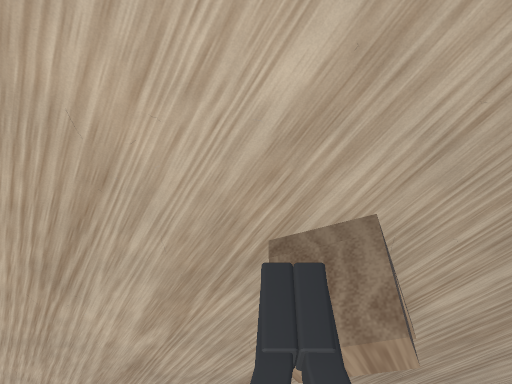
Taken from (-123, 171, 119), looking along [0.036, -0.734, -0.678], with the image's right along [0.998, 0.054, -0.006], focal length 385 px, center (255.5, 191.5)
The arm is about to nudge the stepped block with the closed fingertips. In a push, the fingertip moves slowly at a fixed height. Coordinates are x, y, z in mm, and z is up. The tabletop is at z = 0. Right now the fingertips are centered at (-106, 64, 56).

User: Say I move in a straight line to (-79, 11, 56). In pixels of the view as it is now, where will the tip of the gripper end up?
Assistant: (339, 343)

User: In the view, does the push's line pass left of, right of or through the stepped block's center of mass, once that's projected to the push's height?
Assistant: Through it

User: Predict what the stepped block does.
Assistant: It slides along with almost no turn.

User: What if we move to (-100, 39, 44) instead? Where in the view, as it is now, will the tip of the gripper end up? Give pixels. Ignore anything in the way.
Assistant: (296, 282)

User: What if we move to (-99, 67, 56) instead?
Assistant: (314, 270)

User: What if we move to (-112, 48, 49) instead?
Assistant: (267, 281)
